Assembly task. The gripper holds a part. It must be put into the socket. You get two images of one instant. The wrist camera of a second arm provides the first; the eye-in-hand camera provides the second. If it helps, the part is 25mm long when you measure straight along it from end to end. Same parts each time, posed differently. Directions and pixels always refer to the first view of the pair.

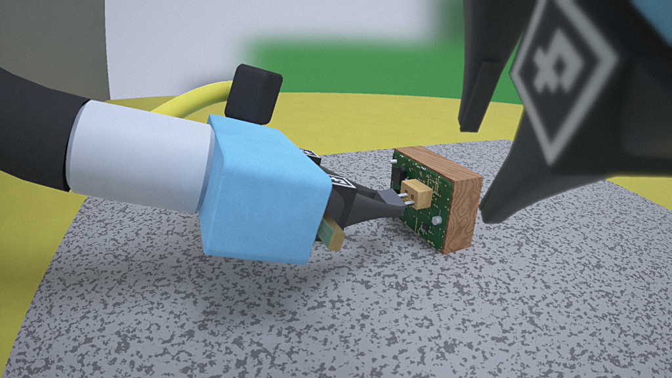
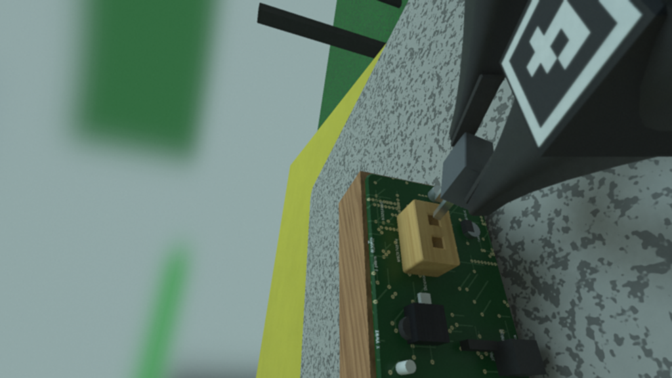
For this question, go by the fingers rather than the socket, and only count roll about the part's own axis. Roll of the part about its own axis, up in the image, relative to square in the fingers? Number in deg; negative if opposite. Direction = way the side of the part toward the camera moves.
-19

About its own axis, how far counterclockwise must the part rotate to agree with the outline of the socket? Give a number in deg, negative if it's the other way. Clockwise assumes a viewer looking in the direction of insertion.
19

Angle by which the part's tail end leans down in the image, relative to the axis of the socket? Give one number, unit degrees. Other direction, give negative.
1

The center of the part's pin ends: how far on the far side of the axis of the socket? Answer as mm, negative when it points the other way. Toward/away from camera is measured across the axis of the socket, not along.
-6.1

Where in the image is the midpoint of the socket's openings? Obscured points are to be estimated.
(408, 195)

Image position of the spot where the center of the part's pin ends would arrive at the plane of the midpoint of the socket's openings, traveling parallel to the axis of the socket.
(413, 198)

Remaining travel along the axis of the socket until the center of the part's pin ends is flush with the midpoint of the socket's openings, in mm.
3.4 mm

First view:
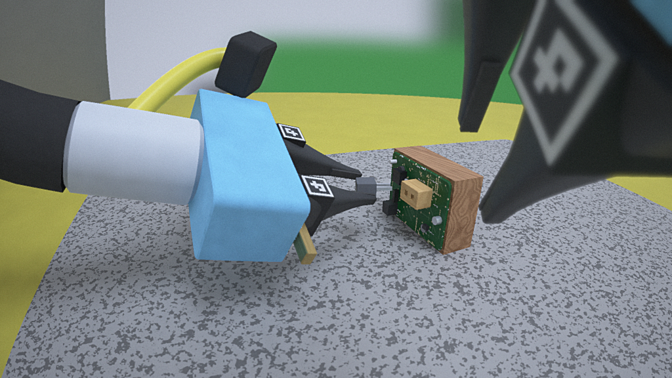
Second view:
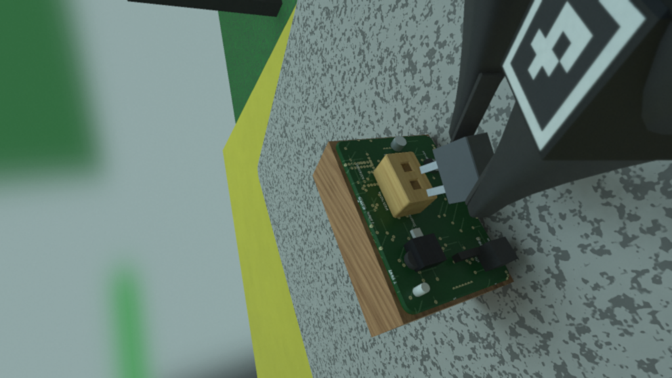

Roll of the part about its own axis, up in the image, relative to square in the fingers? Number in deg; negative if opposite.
28

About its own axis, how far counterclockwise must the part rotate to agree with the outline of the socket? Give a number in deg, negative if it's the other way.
-6

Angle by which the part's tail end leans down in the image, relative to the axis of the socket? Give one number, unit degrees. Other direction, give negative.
-9

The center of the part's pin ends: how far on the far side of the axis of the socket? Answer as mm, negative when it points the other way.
5.5

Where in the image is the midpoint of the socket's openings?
(408, 195)

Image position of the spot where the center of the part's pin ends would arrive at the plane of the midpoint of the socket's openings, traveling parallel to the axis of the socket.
(402, 184)

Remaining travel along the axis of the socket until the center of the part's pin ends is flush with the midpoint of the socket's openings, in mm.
9.9 mm
